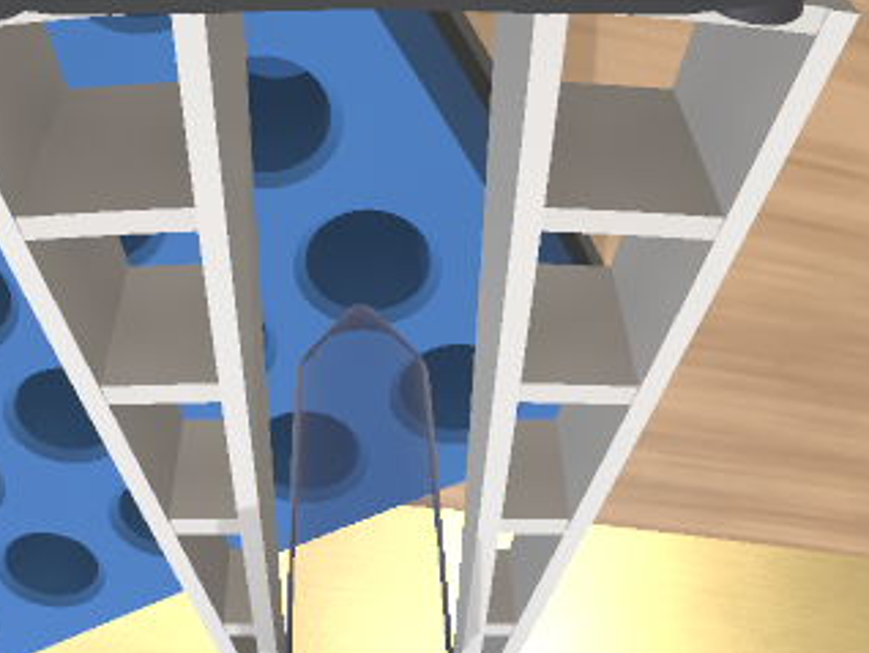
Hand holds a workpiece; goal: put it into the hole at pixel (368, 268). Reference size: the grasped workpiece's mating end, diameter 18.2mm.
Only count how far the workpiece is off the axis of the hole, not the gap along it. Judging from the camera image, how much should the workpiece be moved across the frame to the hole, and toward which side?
1.2 mm toward the right
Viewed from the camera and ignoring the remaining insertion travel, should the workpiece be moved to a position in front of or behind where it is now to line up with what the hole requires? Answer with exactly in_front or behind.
behind
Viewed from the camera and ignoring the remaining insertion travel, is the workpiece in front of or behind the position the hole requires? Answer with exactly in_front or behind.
in_front
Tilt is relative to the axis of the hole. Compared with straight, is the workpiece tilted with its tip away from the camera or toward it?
It's tilted with its tip away from the camera.
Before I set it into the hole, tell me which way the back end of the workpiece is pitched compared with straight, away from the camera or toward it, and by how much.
Toward the camera by 3°
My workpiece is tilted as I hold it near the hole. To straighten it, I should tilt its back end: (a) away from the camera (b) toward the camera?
a
